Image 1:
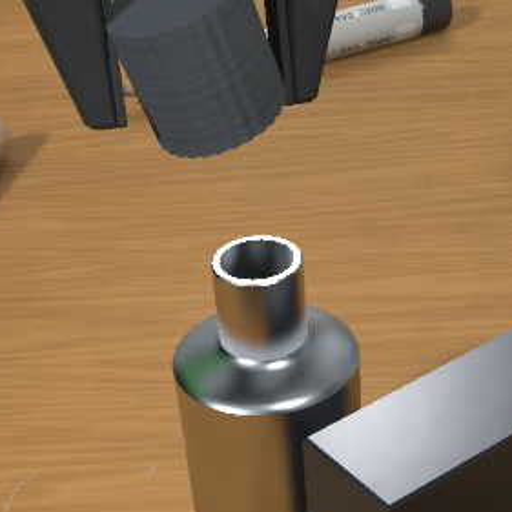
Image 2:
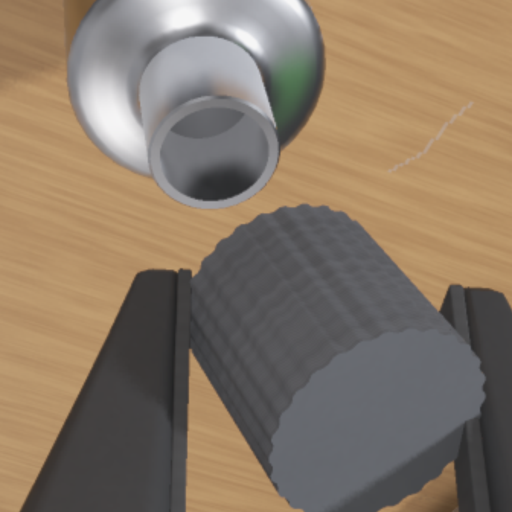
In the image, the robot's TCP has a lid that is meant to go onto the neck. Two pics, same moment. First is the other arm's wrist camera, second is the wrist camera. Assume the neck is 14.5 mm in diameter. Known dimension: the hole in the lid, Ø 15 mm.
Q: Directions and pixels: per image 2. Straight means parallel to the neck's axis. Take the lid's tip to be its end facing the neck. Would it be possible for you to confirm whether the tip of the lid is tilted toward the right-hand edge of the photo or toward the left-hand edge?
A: It is tilted toward the left-hand edge.
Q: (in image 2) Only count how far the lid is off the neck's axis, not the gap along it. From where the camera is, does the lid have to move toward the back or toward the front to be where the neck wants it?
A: front
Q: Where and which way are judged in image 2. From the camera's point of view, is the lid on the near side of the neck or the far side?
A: The far side.
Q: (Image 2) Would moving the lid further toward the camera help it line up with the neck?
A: Yes
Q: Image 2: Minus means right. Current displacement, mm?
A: -3 mm
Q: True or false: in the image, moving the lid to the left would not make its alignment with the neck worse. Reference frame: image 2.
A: True
